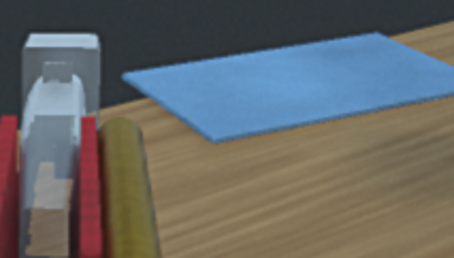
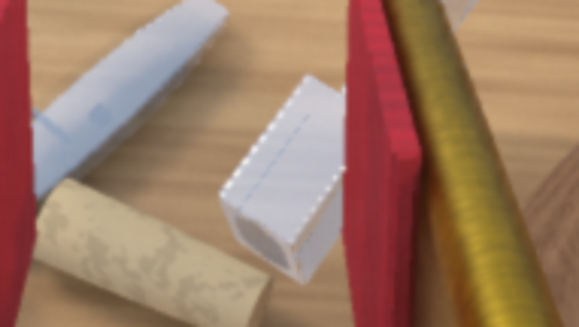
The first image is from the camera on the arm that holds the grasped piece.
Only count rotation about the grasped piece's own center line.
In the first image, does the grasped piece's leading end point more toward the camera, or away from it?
Away
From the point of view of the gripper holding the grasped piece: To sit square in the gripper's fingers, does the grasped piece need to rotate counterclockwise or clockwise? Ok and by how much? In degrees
1 deg counterclockwise
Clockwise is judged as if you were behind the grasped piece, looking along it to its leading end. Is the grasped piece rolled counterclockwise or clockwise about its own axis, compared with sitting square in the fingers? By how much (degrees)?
1 deg clockwise
